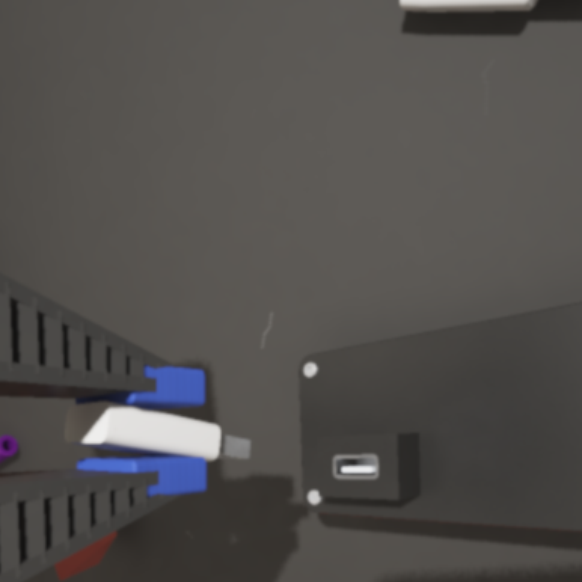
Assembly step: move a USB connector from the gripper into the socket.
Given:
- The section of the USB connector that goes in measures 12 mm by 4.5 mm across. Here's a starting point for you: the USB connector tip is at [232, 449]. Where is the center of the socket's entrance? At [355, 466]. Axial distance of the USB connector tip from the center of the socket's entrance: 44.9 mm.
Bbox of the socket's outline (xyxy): [335, 457, 375, 475]
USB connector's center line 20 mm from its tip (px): [169, 438]
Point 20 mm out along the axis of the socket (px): [316, 470]
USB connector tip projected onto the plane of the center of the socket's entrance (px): [332, 445]
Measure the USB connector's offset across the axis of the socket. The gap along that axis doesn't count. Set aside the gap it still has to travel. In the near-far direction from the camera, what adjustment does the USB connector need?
Move it nearer the camera.
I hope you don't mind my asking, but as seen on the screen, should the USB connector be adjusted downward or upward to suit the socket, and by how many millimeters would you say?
Downward, 7 mm
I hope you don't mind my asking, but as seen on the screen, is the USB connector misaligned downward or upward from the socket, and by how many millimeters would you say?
Upward, 7 mm
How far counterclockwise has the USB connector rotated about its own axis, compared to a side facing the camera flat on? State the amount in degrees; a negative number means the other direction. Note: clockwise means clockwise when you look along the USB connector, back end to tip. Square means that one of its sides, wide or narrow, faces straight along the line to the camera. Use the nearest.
7
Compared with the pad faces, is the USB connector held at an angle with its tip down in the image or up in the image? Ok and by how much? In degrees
9 deg down
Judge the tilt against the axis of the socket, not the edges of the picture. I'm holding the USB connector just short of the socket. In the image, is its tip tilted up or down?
Down
